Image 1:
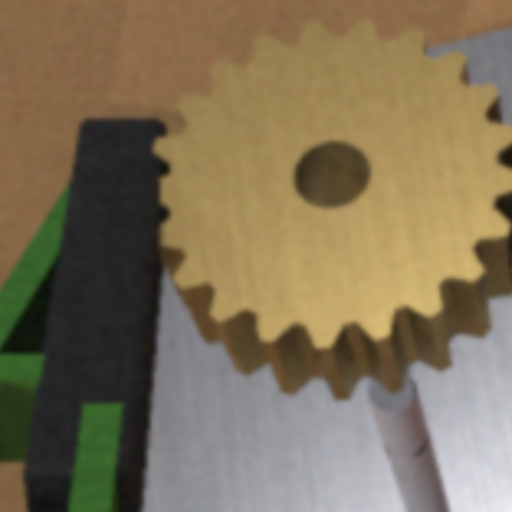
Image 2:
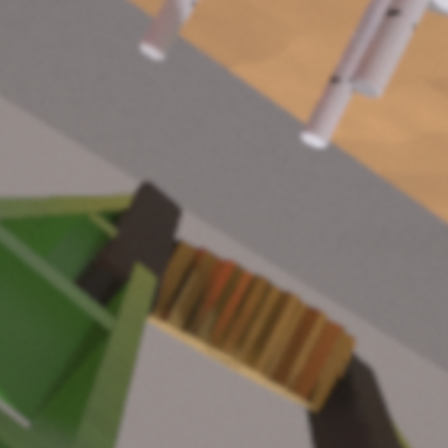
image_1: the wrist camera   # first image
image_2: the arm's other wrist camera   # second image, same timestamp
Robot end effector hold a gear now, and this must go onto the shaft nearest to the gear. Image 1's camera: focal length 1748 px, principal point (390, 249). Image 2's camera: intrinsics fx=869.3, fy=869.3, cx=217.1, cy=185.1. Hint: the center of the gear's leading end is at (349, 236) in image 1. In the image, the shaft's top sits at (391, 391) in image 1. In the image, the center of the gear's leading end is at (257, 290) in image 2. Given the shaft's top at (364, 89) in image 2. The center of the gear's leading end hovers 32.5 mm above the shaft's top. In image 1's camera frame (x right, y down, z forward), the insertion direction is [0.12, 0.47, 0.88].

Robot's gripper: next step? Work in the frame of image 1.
It's lined up and straight, so guide it straight on.

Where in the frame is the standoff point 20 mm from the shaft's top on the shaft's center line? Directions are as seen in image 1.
(364, 302)

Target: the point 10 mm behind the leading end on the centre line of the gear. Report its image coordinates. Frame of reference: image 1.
(332, 175)

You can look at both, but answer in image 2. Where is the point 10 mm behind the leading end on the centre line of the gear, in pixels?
(222, 357)

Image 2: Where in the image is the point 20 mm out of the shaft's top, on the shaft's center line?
(301, 211)

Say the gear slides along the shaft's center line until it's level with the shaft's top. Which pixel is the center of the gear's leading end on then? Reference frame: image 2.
(361, 88)

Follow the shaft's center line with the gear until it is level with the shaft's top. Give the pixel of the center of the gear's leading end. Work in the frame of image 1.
(396, 391)

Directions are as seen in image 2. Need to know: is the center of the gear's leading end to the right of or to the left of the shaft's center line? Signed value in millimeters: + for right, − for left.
-0.4
